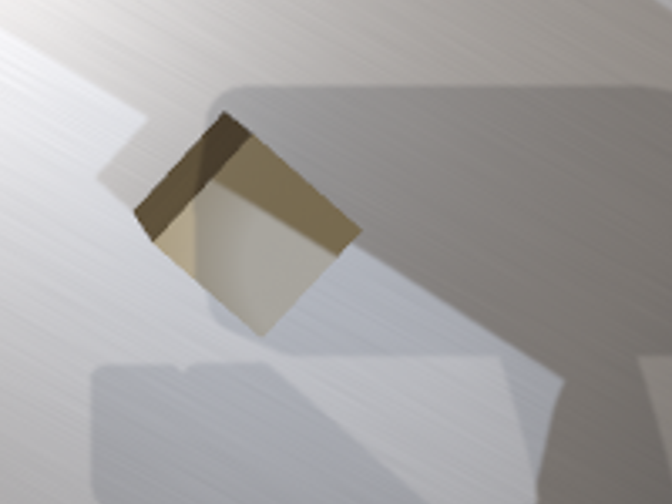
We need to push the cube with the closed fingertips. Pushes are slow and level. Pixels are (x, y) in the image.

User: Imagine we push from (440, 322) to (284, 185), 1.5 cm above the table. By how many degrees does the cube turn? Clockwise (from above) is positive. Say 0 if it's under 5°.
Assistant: -43
